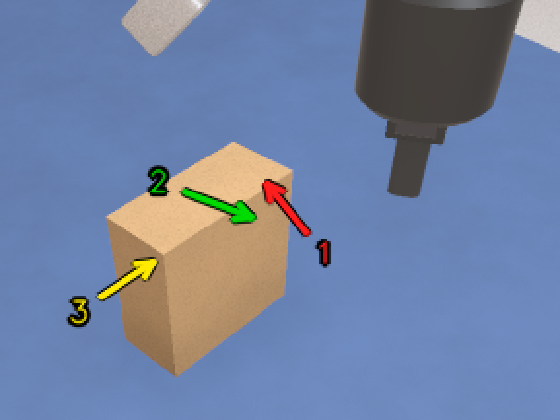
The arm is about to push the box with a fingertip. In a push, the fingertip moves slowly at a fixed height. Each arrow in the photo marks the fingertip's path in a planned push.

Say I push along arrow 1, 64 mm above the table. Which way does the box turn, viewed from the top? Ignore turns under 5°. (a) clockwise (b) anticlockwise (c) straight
b
